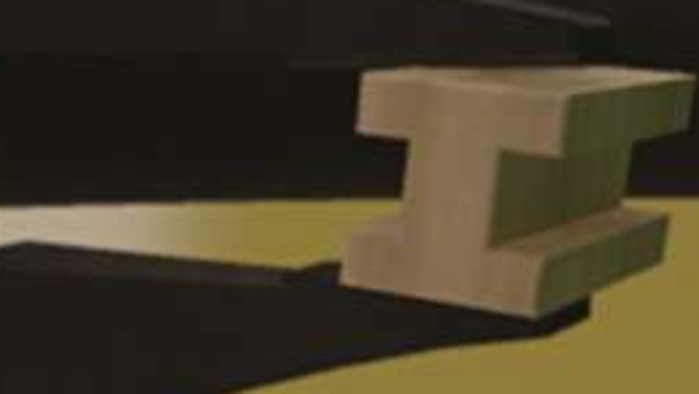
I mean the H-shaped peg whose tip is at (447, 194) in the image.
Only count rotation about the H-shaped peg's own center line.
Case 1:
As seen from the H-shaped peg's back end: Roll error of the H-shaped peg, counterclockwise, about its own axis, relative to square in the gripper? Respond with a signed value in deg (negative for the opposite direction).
5
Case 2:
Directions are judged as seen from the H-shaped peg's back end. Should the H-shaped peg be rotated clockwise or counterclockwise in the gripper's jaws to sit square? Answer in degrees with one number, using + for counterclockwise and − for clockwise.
-5
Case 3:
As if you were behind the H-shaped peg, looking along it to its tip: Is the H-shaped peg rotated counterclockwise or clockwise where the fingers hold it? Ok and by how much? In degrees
counterclockwise, 5°
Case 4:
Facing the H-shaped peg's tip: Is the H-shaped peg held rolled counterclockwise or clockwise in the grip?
clockwise
